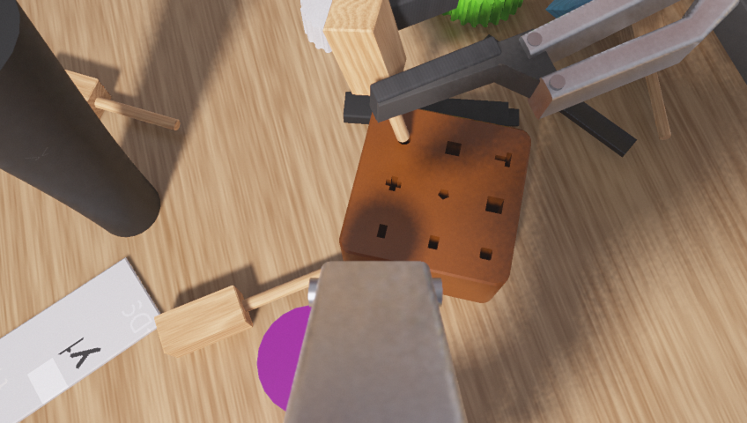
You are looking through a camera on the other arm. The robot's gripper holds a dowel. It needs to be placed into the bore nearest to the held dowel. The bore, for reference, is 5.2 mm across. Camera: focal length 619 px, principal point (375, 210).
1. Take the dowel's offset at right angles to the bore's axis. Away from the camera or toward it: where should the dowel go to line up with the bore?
Away from it
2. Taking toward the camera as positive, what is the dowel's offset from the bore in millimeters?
1.0 mm
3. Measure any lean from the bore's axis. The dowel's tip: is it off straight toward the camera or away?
Toward, by 4°.
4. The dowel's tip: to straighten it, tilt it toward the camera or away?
Away, by 4°.
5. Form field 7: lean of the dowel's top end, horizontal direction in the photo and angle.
Left, 14°
